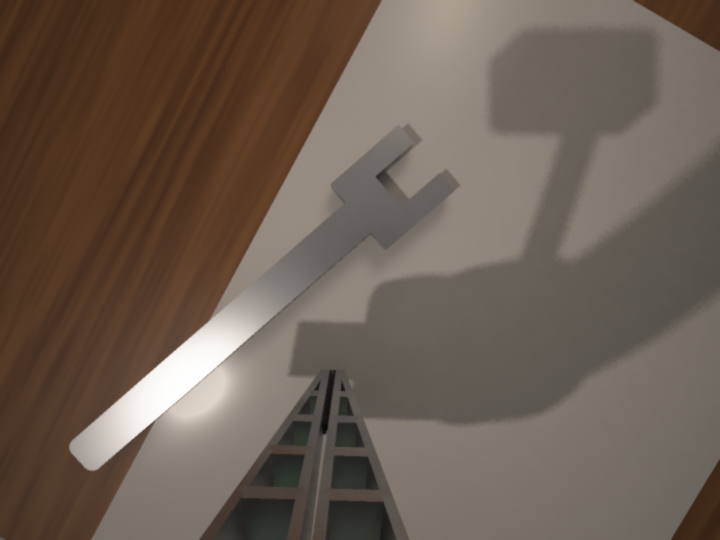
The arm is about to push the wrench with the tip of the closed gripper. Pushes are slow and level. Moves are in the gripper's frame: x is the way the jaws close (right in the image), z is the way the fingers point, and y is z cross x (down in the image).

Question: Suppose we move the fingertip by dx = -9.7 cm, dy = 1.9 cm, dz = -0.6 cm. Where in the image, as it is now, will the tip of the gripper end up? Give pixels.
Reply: (124, 409)

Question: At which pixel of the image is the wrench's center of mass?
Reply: (269, 296)

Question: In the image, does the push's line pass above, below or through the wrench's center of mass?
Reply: Below it

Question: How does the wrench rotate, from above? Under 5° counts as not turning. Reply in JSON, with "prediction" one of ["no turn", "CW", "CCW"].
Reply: {"prediction": "CW"}
